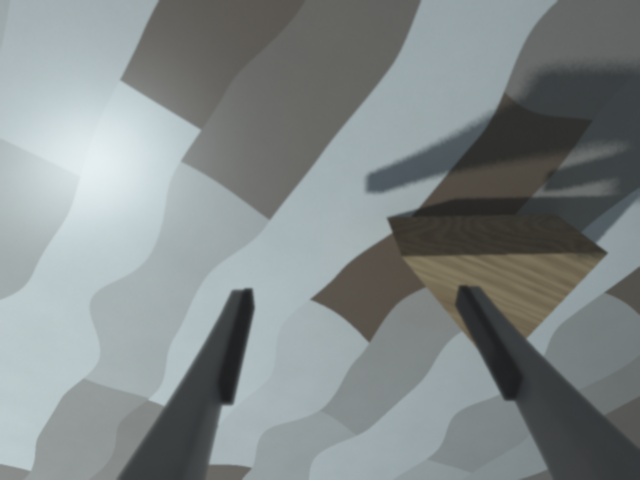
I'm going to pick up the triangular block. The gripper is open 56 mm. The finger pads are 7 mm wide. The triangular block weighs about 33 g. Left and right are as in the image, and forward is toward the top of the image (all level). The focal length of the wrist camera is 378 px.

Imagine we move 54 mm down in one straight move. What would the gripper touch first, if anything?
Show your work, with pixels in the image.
Path of the gripper's tip: (355, 296) to (342, 215)
Height above the table: 52 mm to -2 mm
After 22 mm, a finger hits the triangular block at (435, 255).
Answer: The triangular block
